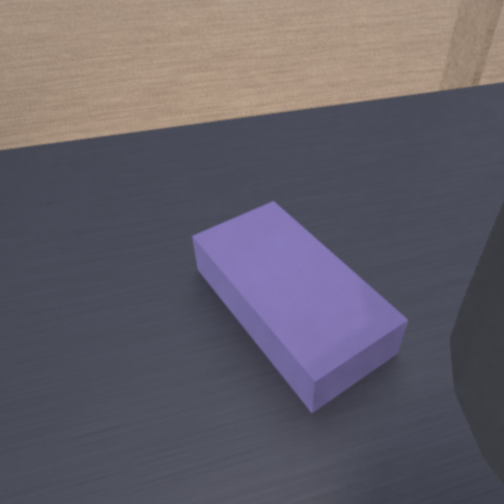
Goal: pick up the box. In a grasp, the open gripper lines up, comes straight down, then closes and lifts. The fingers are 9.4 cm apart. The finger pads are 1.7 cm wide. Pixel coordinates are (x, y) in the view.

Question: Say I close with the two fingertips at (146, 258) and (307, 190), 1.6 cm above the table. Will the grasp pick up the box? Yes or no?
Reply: Yes
